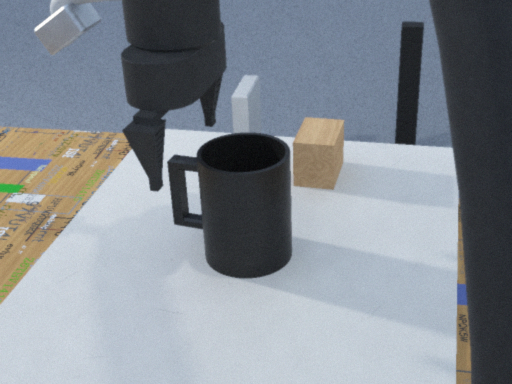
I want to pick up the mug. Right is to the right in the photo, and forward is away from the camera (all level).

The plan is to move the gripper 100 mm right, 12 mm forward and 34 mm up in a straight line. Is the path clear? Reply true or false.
true
